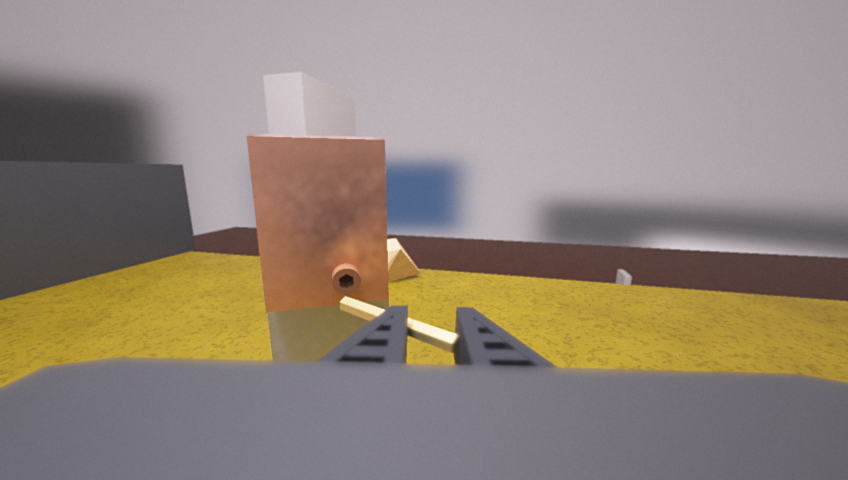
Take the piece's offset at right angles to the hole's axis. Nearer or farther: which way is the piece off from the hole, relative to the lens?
Farther
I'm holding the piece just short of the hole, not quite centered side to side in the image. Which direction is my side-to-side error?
Leftward.
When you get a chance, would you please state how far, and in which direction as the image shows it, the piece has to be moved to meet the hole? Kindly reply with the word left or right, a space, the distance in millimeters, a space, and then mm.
right 1 mm
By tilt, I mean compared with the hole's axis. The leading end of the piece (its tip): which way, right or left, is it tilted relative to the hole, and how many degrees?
Left, 34°
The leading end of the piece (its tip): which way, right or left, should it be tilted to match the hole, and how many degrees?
Right, 34°
